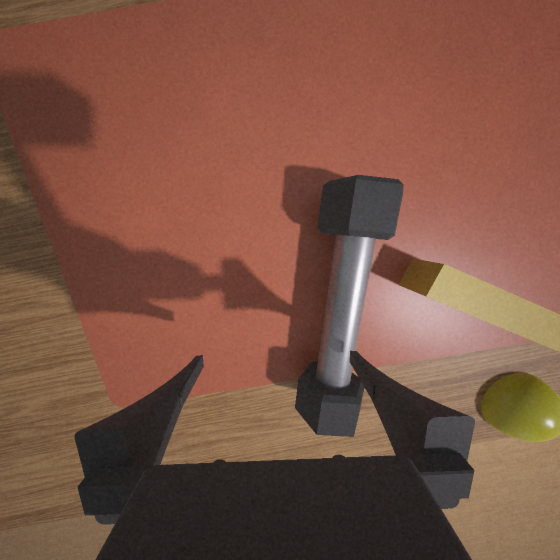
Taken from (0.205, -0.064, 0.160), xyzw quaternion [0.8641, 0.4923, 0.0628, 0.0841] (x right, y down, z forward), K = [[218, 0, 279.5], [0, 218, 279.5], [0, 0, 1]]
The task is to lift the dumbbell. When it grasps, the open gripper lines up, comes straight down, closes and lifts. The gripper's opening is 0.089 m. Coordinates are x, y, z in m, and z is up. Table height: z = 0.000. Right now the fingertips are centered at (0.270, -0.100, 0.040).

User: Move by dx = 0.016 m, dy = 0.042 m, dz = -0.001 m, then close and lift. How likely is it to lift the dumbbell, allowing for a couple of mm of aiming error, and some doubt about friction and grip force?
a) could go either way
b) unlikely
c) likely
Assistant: b

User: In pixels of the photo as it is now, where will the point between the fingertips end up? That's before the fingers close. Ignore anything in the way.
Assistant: (348, 345)

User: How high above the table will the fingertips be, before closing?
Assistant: 0.039 m

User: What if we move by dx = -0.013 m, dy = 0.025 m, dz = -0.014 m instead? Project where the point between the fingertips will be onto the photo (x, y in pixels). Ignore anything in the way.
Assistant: (299, 312)

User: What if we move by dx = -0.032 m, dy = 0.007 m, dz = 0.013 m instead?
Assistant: (257, 318)

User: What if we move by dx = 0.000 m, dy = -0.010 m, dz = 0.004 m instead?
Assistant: (262, 370)

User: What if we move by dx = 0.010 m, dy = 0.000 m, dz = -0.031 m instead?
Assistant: (283, 346)

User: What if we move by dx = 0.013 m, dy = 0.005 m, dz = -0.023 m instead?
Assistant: (291, 351)

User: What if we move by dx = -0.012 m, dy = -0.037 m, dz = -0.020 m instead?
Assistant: (223, 354)
